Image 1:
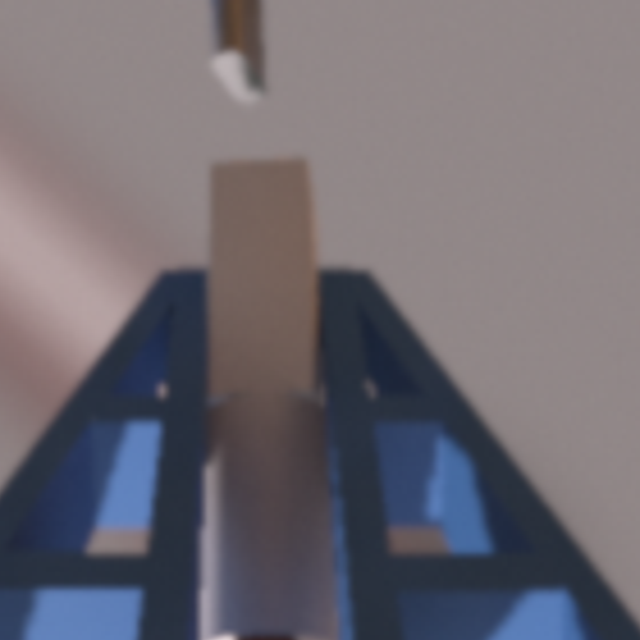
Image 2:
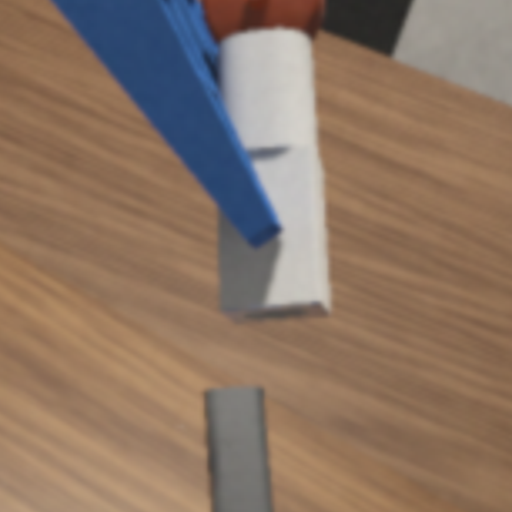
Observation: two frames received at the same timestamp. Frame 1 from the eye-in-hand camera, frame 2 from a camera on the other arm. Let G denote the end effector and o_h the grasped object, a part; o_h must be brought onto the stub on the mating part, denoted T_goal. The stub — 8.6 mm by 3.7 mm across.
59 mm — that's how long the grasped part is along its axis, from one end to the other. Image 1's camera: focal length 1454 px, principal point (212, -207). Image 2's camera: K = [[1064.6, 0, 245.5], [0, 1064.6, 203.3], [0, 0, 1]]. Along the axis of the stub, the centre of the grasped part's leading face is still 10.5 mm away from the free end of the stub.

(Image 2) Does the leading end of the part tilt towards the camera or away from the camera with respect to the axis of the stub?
away
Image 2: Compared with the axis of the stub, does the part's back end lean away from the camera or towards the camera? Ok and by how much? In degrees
towards, 3 degrees
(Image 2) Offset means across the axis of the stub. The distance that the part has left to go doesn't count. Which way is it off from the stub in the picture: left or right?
Right
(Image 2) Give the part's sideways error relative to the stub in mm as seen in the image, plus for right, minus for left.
+7.0 mm
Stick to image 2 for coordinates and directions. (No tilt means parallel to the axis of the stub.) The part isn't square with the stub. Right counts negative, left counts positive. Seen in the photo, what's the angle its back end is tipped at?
-3°
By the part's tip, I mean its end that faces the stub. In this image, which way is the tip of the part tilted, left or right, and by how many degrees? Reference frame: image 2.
Left, 3 degrees
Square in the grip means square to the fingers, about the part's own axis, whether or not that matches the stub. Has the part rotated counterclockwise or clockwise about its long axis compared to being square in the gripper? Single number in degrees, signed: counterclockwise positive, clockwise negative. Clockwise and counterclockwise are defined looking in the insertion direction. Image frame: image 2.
5
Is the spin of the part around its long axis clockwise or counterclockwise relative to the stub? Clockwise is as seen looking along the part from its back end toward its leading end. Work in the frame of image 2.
clockwise
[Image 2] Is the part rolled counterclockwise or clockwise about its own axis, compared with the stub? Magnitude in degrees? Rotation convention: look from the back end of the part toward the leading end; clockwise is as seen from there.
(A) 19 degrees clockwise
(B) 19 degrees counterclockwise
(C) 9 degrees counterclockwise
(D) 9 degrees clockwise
A
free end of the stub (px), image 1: (239, 77)
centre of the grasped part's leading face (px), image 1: (265, 198)
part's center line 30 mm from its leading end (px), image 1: (269, 498)
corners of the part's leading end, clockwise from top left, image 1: (209, 160), (308, 155), (318, 233), (226, 238)
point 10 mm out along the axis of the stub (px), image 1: (242, 155)
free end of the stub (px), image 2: (233, 389)
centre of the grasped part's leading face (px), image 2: (275, 314)
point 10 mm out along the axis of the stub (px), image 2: (228, 321)
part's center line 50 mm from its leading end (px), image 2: (263, 8)
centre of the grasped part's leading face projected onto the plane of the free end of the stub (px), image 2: (282, 386)
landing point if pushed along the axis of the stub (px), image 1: (262, 116)
